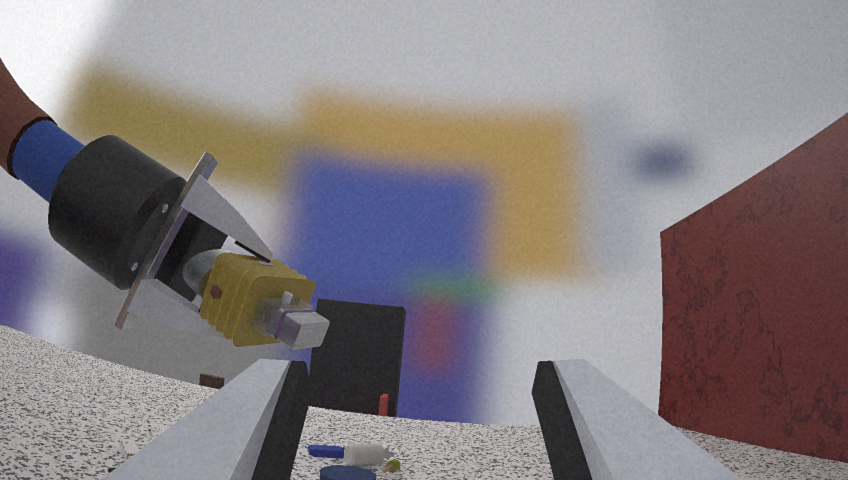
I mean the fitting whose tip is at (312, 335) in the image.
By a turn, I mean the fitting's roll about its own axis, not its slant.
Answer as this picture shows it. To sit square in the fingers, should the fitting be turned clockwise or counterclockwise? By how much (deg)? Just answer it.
13° clockwise
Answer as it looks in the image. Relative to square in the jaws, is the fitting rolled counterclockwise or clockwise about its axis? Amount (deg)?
13° counterclockwise
